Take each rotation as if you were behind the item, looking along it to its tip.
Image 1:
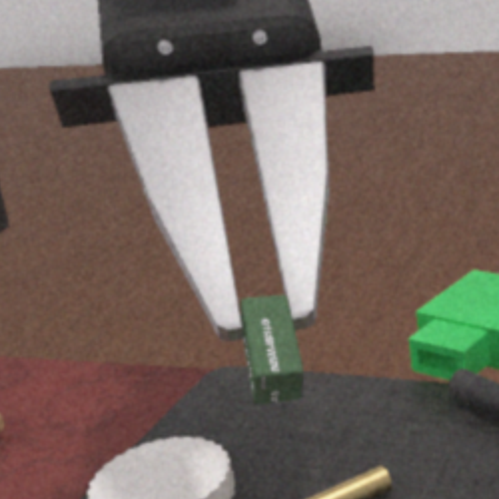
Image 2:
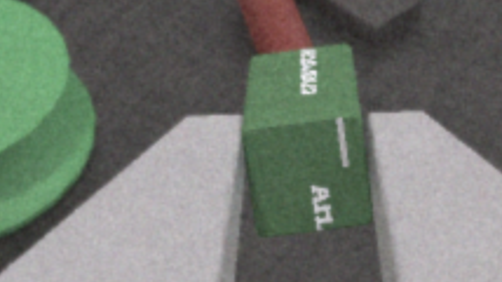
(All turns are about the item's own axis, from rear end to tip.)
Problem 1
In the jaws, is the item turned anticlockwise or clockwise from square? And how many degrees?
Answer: Anticlockwise, 7°
